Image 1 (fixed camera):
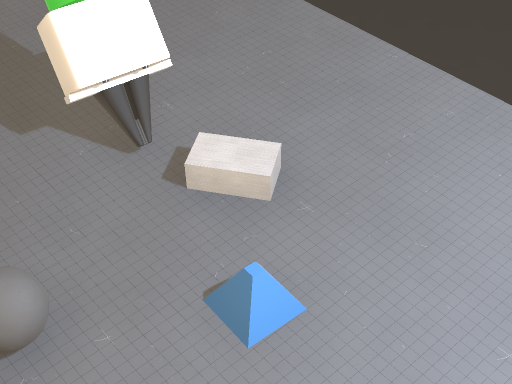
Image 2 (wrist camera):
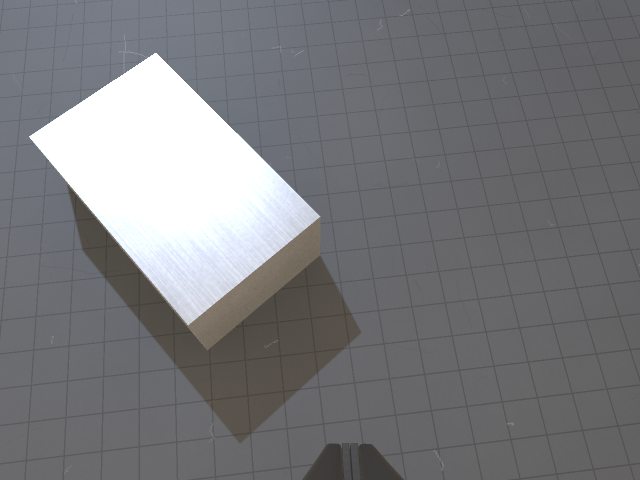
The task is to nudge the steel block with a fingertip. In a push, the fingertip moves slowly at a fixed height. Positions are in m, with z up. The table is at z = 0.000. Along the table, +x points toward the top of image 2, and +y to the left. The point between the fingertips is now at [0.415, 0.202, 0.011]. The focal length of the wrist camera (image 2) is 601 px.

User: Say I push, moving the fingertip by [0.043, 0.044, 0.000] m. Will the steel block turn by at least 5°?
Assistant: Yes

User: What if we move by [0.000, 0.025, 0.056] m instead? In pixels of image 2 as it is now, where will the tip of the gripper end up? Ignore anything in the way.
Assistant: [194, 439]

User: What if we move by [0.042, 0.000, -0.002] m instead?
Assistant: [345, 287]
